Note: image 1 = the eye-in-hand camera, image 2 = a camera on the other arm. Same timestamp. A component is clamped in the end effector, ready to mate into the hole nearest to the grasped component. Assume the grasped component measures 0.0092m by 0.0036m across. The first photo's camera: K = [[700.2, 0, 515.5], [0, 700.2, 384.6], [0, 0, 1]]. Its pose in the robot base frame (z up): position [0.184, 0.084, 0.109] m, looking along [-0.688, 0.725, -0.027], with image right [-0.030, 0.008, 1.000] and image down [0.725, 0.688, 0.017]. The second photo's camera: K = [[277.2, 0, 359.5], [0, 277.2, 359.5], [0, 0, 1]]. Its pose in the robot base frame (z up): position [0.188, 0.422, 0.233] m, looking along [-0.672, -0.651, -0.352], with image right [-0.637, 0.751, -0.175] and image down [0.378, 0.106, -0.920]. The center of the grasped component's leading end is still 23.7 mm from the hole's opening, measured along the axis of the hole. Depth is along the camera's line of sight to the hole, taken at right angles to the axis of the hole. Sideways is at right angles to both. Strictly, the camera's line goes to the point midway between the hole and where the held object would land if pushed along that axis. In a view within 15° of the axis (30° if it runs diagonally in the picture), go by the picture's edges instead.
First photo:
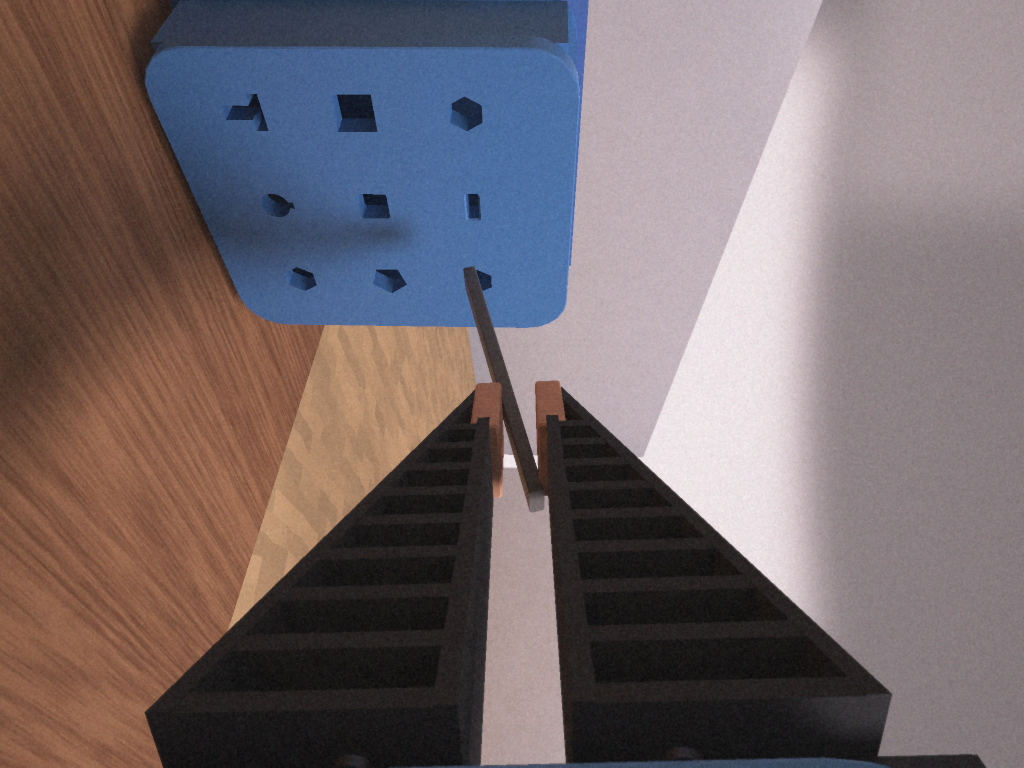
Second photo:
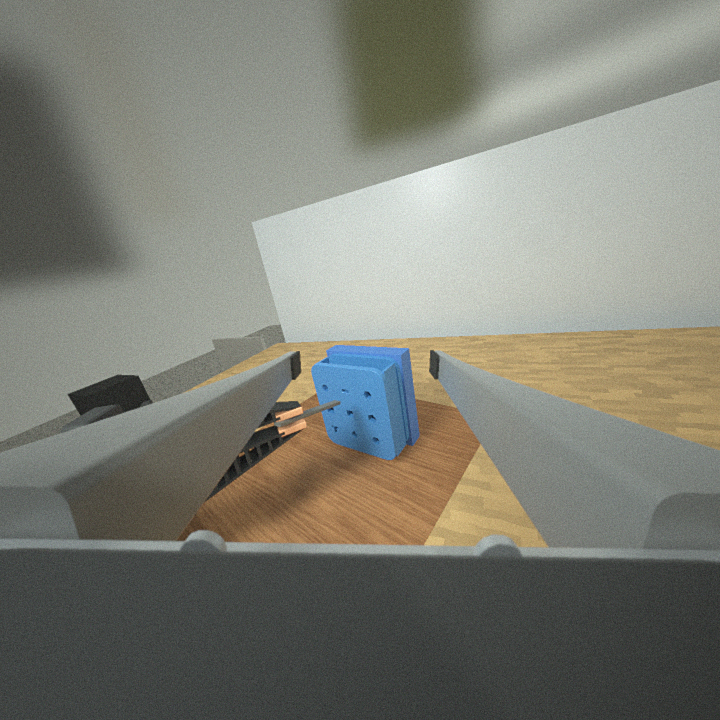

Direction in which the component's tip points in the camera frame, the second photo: [0.61, -0.13, 0.78]
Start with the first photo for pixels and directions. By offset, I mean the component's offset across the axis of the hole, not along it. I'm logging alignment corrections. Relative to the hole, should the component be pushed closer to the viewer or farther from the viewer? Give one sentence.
It should be pushed closer to the viewer.
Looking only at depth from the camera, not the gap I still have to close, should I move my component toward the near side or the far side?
Toward the near side.
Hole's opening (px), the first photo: (472, 207)
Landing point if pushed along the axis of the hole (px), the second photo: (350, 391)
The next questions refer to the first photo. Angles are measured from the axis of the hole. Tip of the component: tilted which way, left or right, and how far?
15° to the left
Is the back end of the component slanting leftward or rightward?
It slants rightward.
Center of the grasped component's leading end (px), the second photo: (337, 402)
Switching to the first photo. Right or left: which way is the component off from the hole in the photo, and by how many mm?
Right, 1.5 mm
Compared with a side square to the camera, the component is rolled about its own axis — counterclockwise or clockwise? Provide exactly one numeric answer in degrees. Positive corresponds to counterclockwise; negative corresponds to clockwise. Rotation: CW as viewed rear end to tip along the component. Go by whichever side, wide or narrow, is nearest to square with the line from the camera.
-7
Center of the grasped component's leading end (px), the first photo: (470, 278)
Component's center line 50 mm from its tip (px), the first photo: (509, 408)
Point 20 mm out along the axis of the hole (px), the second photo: (334, 399)
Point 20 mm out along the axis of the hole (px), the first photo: (468, 251)
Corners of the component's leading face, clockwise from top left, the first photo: (462, 268), (474, 265), (477, 289), (465, 291)
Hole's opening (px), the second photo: (345, 391)
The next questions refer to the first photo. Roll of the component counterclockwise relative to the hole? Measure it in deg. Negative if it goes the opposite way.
1
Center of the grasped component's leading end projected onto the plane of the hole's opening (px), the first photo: (475, 226)
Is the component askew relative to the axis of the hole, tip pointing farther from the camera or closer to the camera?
Farther
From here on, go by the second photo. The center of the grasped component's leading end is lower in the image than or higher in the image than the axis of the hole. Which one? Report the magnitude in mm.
Lower, 4.1 mm
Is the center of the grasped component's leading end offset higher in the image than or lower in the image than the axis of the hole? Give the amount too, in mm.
Lower, 4.1 mm
